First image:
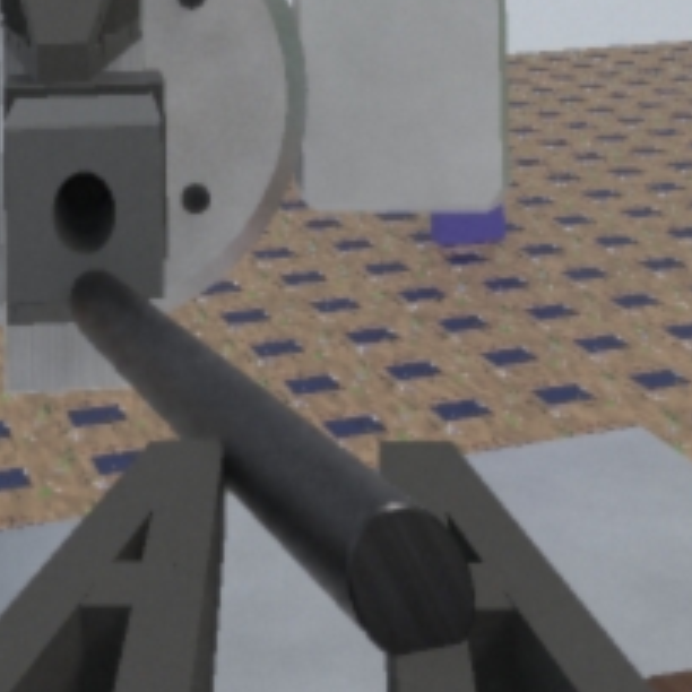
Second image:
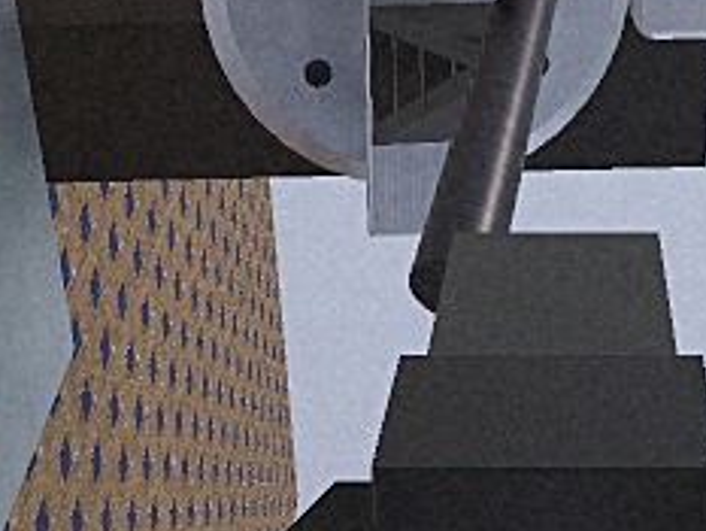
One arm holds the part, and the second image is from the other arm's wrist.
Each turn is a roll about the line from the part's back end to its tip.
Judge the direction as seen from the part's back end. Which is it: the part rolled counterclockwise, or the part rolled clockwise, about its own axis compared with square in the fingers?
Counterclockwise

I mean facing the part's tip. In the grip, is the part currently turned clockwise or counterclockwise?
Clockwise

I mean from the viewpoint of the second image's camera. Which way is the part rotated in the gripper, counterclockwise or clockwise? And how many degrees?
28 deg clockwise

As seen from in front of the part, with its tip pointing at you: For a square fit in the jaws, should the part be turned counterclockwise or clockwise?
Counterclockwise
